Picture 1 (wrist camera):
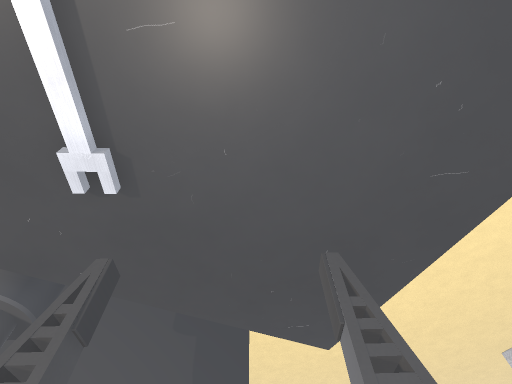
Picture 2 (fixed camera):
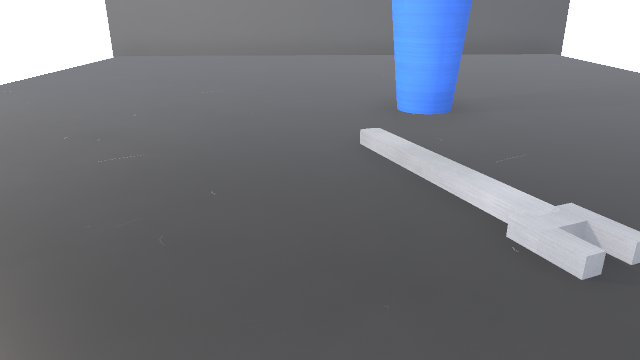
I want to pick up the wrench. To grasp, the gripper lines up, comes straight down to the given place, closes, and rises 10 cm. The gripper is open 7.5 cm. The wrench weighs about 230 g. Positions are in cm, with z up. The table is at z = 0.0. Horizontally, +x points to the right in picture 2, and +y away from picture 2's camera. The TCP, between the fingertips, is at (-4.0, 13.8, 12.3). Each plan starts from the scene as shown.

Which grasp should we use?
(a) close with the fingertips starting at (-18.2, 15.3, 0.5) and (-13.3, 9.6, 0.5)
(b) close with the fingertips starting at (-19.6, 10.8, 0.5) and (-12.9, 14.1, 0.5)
(b)

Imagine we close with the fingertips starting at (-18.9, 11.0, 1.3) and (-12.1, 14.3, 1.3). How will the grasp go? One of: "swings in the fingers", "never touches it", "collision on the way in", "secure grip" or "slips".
never touches it

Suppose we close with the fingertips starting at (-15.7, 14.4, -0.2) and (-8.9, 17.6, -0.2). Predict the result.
A finger hits the wrench on the way in.

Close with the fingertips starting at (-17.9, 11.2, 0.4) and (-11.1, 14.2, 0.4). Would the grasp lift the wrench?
Yes.

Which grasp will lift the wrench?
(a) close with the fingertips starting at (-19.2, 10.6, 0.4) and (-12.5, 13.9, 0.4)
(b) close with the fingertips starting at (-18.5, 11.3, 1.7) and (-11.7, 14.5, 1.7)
(a)

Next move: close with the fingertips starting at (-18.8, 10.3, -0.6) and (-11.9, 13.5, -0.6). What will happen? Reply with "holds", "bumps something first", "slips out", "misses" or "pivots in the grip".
bumps something first
